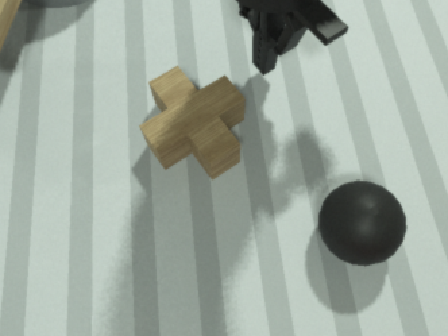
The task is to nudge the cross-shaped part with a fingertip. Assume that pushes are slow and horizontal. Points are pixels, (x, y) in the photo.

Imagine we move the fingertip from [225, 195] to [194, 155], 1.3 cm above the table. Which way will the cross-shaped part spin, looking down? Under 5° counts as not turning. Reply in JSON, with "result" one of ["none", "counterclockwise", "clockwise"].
{"result": "clockwise"}
